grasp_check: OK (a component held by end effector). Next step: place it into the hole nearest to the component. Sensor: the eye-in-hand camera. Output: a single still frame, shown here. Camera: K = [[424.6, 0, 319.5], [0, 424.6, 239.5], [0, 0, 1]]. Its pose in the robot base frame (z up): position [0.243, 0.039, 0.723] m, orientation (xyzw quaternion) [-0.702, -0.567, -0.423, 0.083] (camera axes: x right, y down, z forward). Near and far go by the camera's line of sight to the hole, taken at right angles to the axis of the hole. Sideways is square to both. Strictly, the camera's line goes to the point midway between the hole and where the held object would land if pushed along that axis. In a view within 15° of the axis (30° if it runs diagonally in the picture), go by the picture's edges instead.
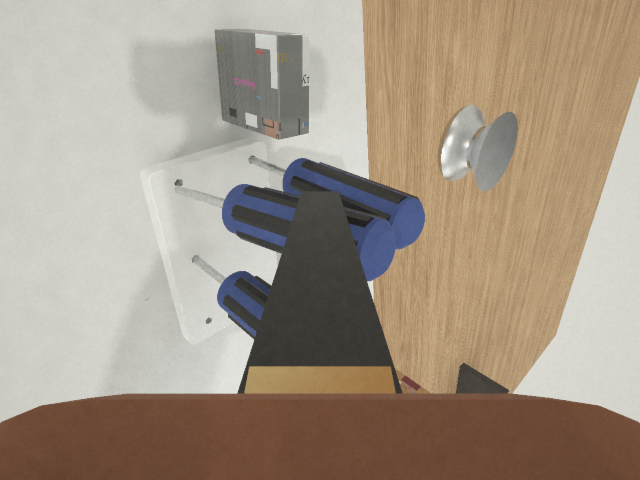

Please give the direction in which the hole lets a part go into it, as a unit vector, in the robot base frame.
[0.00, 0.00, -1.00]

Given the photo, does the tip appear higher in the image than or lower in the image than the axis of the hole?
lower

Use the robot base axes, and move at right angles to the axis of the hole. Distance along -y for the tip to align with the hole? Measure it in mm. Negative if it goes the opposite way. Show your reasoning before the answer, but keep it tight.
Move down in the image ≈ -2.8 mm, along [0.71, -0.70, 0.00]
Move farther from the camera ≈ 3.0 mm, along [0.70, 0.71, 0.00]
y: -2.8 × -0.7 + 3.0 × 0.71 = 4.1 mm
So: -4.1

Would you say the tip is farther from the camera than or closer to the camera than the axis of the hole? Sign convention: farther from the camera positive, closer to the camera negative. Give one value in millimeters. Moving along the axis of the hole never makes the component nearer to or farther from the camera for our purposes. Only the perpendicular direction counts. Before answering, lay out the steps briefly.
Tip at [177, 189], hole at [179, 183]
Gap along the axis ≈ 6.4 mm
Pushed straight in, it lands at [171, 185]
Its miss has a component of 5.6 px closer to the camera
Scale that way ≈ 1.84 px/mm
Offset = 5.6 / 1.84 = 3.0 mm
So: -3.0

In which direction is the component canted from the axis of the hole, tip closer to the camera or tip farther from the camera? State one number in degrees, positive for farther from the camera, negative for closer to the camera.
-4

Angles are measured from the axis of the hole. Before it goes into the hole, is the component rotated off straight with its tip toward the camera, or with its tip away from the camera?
It's rotated with its tip toward the camera.

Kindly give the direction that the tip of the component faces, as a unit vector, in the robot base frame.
[0.06, -0.16, -0.99]

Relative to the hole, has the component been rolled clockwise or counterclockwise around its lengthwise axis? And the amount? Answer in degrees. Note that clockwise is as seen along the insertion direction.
Unclear from this view: somewhere between 23° clockwise and 8° counterclockwise. A closer look or another angle would help.
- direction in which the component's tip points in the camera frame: [-0.79, -0.25, 0.56]
